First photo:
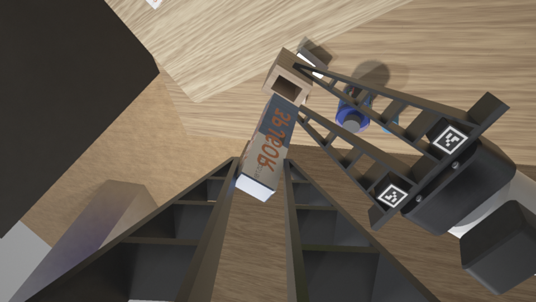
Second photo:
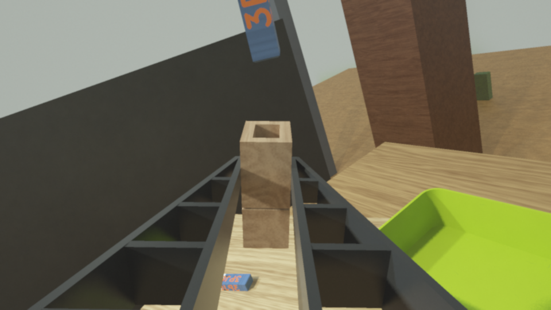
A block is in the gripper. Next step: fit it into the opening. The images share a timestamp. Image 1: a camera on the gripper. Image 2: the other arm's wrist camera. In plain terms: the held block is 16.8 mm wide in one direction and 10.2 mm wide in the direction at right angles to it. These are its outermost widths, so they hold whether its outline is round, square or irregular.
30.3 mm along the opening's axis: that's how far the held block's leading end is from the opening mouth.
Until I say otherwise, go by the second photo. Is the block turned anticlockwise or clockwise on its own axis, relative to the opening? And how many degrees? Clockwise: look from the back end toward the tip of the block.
clockwise, 1°
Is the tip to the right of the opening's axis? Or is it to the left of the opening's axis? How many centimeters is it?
right, 0.02 cm
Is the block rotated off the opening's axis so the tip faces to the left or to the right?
right
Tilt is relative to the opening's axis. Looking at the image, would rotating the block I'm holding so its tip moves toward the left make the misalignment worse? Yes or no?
No
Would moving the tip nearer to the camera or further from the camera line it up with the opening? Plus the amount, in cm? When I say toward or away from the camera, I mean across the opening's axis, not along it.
nearer, 0.03 cm
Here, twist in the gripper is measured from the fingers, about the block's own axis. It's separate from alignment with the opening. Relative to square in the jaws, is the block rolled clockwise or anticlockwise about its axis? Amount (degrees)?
clockwise, 27°
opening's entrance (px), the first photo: [286, 88]
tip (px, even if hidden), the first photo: [282, 105]
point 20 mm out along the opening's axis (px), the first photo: [284, 99]
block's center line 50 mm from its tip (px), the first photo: [261, 166]
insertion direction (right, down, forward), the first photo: [0.12, -0.49, 0.86]
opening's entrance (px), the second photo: [267, 130]
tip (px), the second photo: [267, 57]
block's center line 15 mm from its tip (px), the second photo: [258, 16]
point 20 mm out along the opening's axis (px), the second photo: [267, 83]
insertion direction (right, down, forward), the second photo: [-0.01, 0.92, 0.39]
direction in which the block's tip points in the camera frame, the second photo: [0.23, 0.90, 0.38]
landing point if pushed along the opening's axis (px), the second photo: [267, 130]
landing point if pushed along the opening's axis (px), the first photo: [286, 88]
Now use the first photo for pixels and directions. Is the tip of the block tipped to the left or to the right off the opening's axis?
right
